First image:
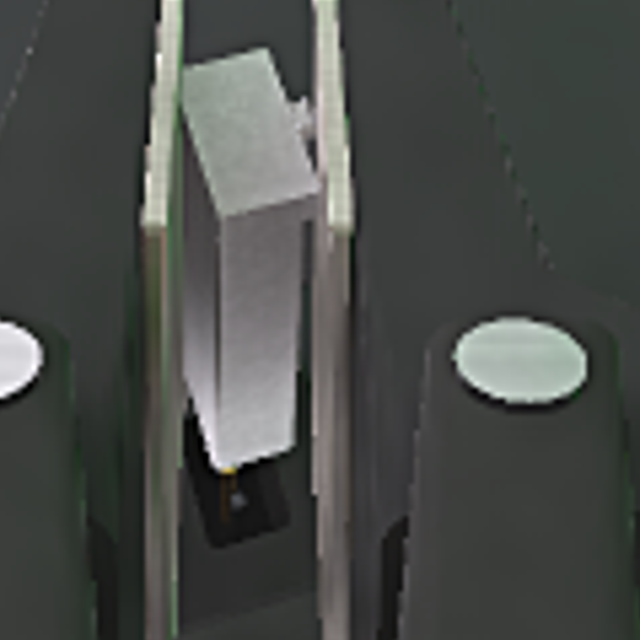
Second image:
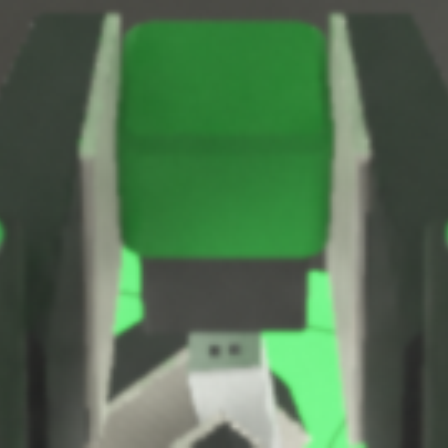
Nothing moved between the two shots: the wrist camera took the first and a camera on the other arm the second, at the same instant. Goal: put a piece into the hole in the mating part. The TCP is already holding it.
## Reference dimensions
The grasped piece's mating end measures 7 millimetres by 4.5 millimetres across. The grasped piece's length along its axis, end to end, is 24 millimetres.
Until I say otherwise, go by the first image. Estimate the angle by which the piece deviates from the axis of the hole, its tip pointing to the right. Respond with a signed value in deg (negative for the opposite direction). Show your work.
Tip at (235, 402)
20 mm back along its center line: (242, 182)
If it were straight, that would be at (239, 231)
The difference has a component of 2.0 px to the right
At about 20.51 px/mm, that's 2.0 / 20.51 = 0.1 mm
Its tail end leans asin(0.1 / 20) = 0° that way
Answer: 0

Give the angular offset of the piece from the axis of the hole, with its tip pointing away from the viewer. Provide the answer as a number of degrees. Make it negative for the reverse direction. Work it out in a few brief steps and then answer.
Tip at (235, 402)
20 mm back along its center line: (242, 182)
If it were straight, that would be at (239, 231)
The difference has a component of 51.1 px away from the viewer
At about 19.53 px/mm, that's 51.1 / 19.53 = 2.6 mm
Its tail end leans asin(2.6 / 20) = 7° that way, so its tip points toward the viewer
Answer: -7

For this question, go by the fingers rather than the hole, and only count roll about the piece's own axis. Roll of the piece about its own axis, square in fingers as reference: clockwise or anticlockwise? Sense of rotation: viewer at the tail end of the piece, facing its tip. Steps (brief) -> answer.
Across its tip, its midline runs from (196, 414) to (274, 391)
Square in the fingers, that would run from (194, 402) to (276, 402)
So it's rolled about 17° anticlockwise
Answer: Anticlockwise
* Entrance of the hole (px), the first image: (233, 473)
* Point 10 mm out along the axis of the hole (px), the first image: (234, 402)
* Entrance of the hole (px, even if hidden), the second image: (224, 277)
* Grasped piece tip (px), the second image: (224, 350)
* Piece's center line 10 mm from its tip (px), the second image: (237, 413)
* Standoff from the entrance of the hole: 9.9 mm
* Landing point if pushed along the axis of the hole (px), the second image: (224, 277)
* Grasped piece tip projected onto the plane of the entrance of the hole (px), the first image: (234, 473)

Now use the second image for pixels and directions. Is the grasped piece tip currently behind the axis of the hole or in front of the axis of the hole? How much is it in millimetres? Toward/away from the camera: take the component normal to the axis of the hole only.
Behind, 0.1 mm
